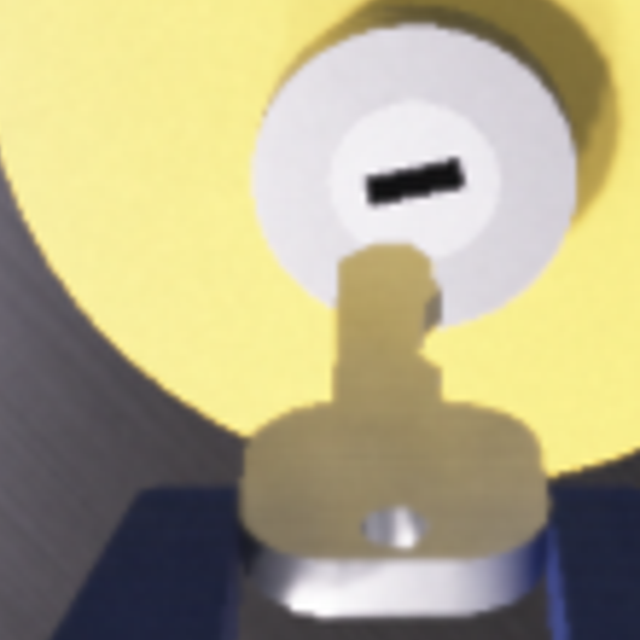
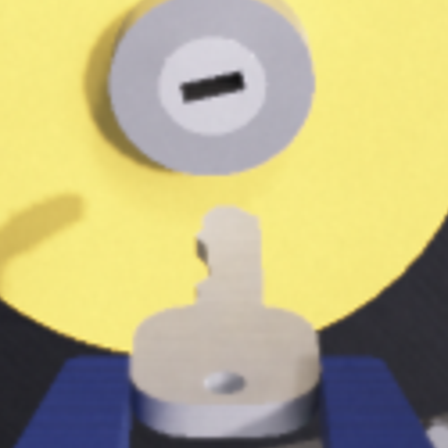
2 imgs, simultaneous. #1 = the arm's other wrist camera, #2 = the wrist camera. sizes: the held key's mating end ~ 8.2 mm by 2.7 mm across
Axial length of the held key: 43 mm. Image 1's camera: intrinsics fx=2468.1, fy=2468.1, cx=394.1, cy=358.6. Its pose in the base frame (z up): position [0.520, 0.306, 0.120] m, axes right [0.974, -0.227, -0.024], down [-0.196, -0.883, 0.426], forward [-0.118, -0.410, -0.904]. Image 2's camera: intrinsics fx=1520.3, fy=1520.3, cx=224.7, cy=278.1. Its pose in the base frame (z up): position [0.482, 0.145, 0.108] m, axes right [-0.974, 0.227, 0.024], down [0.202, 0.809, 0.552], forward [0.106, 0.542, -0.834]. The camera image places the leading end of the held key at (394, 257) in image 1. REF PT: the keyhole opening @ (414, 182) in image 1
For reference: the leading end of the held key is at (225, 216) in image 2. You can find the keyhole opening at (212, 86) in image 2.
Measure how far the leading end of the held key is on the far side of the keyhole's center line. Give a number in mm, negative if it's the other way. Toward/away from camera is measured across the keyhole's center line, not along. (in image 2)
4.3
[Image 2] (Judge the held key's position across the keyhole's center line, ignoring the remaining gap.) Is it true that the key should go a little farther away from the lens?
No
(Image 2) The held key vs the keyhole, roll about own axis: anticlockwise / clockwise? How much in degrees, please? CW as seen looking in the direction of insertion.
Clockwise, 13.2°
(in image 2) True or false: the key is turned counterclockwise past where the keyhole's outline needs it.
False
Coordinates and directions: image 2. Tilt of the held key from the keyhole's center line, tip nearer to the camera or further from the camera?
Further
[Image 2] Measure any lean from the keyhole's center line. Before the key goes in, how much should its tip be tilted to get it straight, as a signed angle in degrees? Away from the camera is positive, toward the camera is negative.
-4.2°
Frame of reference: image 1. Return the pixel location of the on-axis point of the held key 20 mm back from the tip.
(394, 394)
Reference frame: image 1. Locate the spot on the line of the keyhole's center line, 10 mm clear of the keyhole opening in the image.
(412, 227)
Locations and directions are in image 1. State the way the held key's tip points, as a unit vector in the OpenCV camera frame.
[0.00, -0.49, 0.87]
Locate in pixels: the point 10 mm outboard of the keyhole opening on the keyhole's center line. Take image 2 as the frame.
(213, 122)
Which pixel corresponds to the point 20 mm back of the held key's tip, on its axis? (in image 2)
(225, 300)
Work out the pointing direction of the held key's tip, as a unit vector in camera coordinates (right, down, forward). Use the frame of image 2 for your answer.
[0.00, -0.49, 0.87]
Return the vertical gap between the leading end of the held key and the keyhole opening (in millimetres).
26.2 mm
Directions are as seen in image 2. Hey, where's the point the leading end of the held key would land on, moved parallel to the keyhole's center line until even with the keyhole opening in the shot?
(220, 115)
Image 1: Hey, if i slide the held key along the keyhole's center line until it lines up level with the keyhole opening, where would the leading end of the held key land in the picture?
(402, 134)
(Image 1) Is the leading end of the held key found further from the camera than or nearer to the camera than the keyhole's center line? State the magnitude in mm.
Nearer, 4.2 mm
